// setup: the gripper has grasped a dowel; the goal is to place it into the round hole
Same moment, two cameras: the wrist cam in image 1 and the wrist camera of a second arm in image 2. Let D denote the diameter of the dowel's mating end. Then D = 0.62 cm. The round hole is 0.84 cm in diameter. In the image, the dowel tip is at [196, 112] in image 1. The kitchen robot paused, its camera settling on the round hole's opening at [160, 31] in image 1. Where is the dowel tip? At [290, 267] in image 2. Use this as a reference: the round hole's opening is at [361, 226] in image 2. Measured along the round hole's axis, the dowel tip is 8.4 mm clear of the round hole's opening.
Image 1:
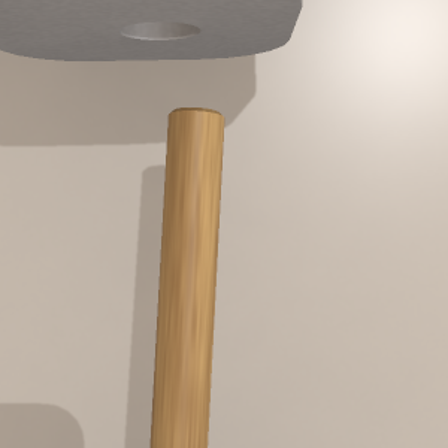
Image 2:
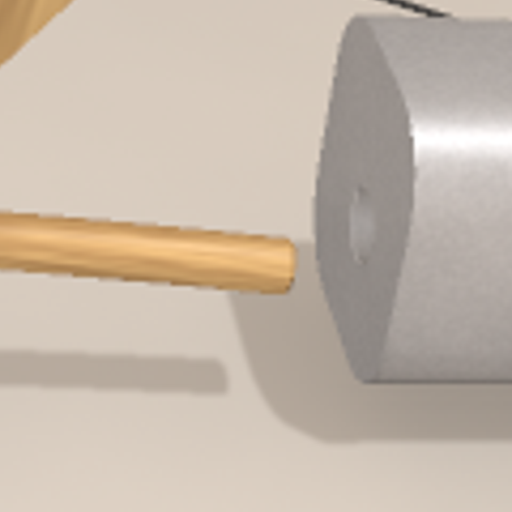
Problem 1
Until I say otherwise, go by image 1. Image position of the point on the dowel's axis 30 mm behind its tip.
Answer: [182, 386]
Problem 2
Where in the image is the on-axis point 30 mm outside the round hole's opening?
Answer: [166, 310]
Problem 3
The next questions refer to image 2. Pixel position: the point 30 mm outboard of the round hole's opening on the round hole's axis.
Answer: [88, 225]
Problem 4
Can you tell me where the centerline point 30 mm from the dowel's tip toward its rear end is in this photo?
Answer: [11, 241]
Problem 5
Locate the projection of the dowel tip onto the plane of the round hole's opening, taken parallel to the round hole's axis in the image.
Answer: [365, 267]
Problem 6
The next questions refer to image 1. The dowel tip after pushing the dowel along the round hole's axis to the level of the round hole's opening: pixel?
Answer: [194, 36]
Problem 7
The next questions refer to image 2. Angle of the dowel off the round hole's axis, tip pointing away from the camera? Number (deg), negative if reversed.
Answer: -1
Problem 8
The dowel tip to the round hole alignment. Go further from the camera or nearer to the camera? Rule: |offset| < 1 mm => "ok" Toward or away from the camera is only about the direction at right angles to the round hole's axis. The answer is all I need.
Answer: further
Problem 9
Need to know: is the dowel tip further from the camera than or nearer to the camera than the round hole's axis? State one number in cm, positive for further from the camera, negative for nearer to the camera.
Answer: -0.1
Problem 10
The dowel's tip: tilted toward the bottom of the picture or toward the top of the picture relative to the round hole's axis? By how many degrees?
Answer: down, 5°
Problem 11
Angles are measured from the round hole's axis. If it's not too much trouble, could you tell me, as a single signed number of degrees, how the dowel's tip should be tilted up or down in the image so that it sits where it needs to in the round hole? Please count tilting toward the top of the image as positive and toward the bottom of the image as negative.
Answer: +5°
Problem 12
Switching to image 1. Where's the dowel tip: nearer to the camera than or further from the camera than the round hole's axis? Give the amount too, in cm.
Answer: further, 0.3 cm
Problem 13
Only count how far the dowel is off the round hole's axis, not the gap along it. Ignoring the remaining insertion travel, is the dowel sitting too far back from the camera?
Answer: Yes.
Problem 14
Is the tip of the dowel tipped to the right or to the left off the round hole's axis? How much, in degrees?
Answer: right, 4°
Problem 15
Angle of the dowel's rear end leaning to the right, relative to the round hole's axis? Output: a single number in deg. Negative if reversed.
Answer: -4
